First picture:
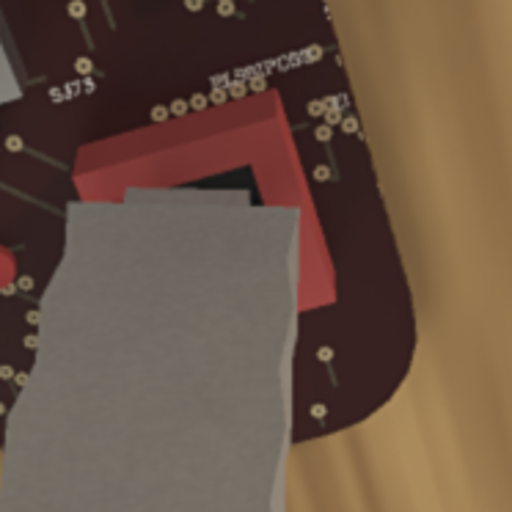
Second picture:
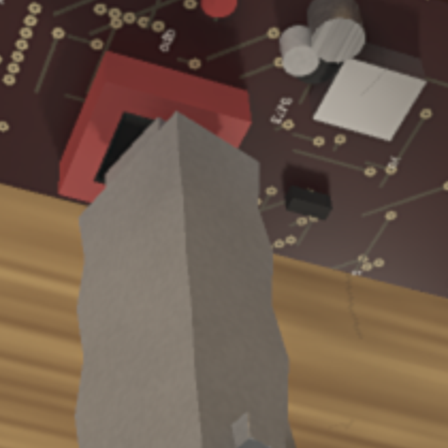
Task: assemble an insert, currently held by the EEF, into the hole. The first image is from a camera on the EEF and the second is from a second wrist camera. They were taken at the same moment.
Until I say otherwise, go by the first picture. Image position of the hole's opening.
x=207, y=240
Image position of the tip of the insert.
x=189, y=241
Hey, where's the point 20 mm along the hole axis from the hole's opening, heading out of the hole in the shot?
x=201, y=356
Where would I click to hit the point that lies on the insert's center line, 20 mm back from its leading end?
x=170, y=362
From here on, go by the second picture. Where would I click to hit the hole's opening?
x=152, y=159
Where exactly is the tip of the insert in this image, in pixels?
x=165, y=163
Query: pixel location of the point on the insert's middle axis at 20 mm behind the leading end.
x=172, y=272
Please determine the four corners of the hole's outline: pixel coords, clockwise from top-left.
x=125, y=114, x=210, y=137, x=178, y=201, x=97, y=179
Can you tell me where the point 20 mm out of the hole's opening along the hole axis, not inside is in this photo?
x=156, y=271
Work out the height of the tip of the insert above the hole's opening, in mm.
1.7
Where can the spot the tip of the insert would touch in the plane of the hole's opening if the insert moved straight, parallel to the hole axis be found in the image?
x=165, y=154
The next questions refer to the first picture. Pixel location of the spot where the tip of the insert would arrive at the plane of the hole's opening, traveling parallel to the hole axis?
x=190, y=232
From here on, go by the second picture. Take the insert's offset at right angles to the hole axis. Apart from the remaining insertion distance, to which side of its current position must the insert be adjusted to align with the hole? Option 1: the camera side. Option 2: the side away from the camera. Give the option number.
2
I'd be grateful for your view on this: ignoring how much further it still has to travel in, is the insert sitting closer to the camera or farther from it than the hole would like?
closer
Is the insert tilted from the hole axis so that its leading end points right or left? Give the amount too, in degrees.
1 deg left
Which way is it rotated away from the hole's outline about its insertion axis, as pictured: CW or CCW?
CW
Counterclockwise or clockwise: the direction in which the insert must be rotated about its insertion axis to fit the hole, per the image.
counterclockwise
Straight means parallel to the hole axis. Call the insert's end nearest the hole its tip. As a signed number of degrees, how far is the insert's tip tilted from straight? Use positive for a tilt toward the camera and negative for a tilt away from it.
-3°
